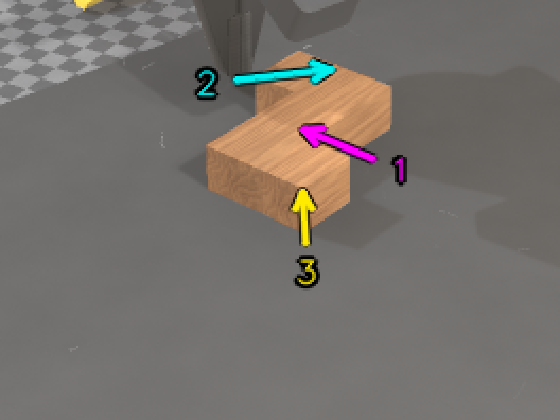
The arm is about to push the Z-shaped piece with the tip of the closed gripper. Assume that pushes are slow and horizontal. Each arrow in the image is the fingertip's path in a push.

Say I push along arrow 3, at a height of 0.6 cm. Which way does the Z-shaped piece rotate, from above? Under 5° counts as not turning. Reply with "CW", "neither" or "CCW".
neither
